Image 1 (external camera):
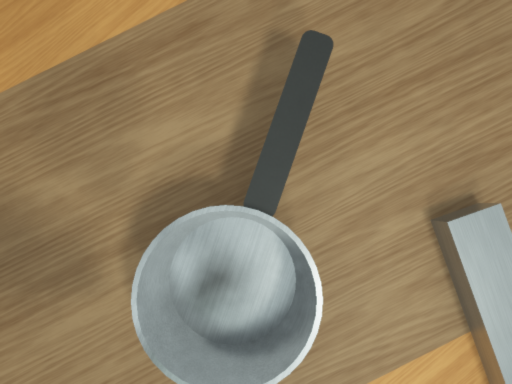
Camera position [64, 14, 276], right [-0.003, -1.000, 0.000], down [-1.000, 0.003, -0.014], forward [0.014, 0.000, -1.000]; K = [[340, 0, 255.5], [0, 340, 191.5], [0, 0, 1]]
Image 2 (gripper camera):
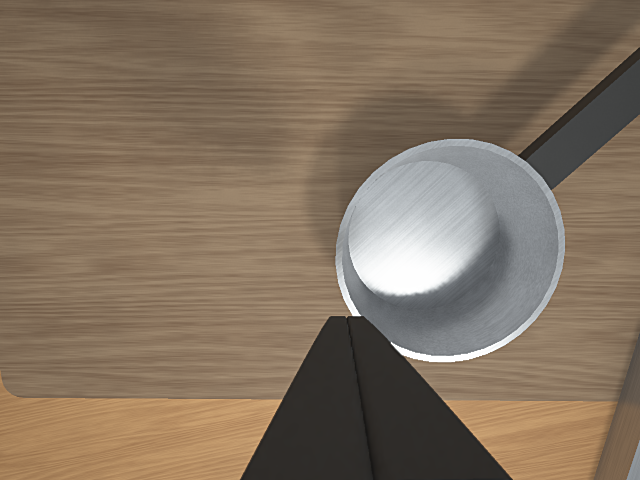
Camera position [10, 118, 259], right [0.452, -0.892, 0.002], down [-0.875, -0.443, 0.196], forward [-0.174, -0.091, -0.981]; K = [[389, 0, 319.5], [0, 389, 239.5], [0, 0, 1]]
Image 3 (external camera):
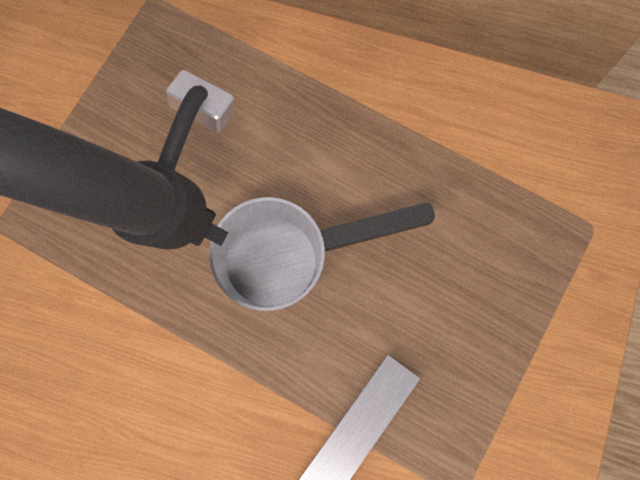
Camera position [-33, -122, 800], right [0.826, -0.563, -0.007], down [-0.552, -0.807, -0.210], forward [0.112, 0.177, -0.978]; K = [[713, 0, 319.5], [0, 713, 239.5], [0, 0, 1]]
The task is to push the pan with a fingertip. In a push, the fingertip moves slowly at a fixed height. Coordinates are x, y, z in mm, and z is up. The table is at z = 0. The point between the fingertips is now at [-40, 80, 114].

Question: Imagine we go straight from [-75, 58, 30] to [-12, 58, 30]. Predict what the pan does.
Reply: It slides, and turns clockwise by about 15° (seen from above).
